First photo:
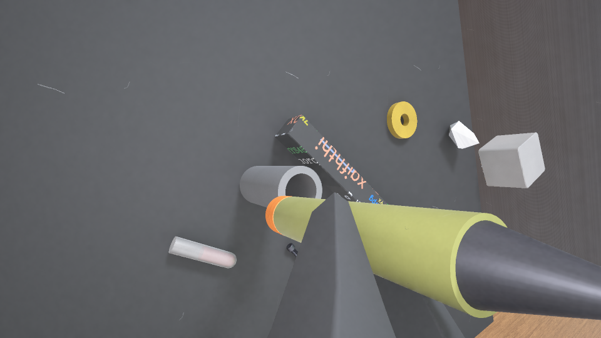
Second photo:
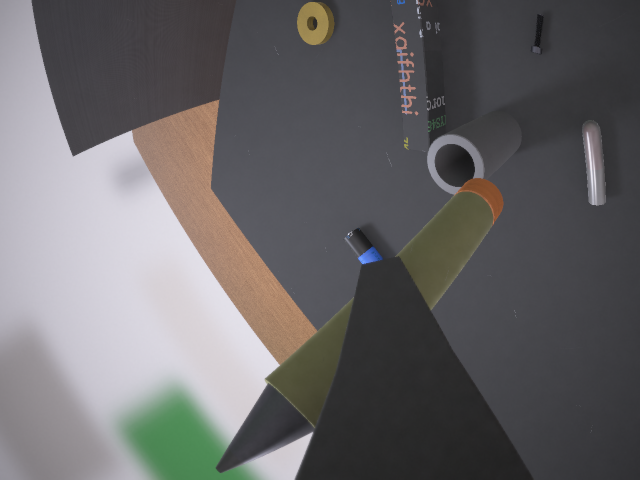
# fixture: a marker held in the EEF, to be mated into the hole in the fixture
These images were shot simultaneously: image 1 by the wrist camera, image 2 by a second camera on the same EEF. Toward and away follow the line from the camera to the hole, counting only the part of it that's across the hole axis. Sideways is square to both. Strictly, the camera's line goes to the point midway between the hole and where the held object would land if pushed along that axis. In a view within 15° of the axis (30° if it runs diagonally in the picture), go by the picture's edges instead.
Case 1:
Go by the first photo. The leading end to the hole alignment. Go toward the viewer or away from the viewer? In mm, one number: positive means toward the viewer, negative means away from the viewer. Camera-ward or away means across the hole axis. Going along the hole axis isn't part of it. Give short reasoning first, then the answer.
The first photo: leading end at (282, 214), hole at (301, 191)
The second photo: leading end at (482, 198), hole at (454, 165)
Let g be the gap along the axis, d the offset away from the first photo's camera, and s the offset downward in the first photo
s ≈ 13.8 mm
In the first photo it looks -7.5 mm out along the axis: 0.5 g + 0.86 d - 0.07 s = -7.5
In the second photo it looks -2.4 mm out along the axis: 0.53 g - 0.25 d - 0.81 s = -2.4
Solving: g = 10.2 mm, d = -13.5 mm
Answer: -13.5
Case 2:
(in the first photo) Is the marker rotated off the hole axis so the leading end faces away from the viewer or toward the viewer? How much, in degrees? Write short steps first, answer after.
Leading end at (282, 214)
50 mm back along its center line: (335, 227)
If it were straight, that would be at (345, 235)
The difference has a component of 11.1 px toward the viewer
At about 2.3 px/mm, that's 11.1 / 2.3 = 4.8 mm
Its back end leans asin(4.8 / 50) = 6° that way, so its leading end points away from the viewer
Answer: Away, 6°
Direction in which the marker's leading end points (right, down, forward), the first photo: [-0.42, 0.05, 0.91]
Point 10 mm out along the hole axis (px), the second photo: (444, 172)
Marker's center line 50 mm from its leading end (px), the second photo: (418, 276)
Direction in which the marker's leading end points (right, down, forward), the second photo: [0.69, -0.54, 0.48]
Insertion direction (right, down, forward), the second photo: [0.71, -0.46, 0.54]
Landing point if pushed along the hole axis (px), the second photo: (491, 189)
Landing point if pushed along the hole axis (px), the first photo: (274, 211)
